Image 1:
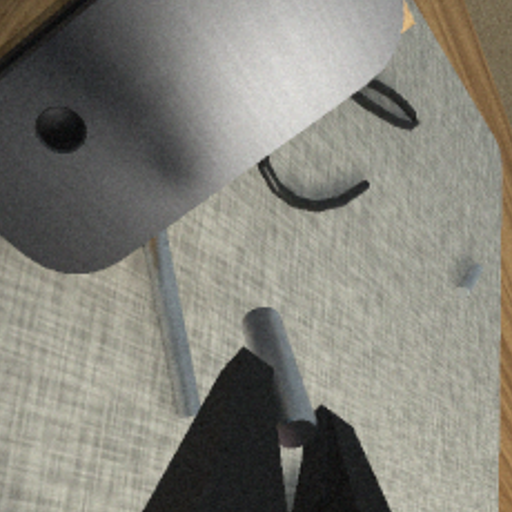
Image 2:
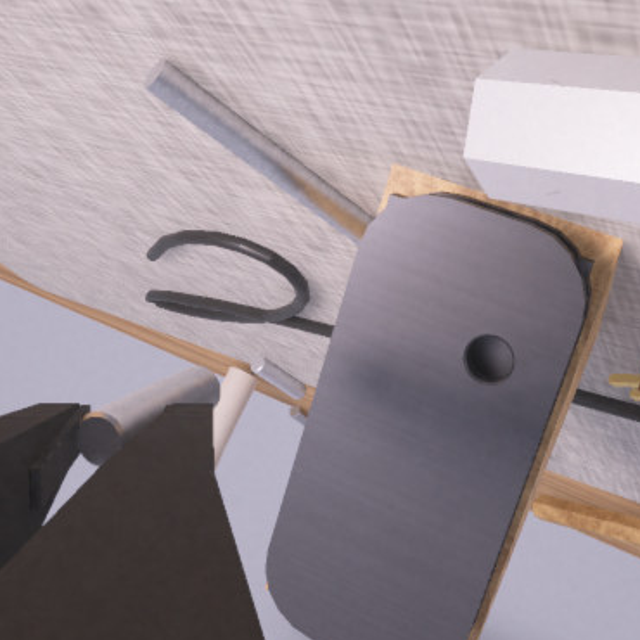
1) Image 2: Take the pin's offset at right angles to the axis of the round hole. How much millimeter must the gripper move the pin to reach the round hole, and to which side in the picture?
42.9 mm to the right
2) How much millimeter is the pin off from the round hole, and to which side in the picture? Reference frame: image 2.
42.9 mm to the left
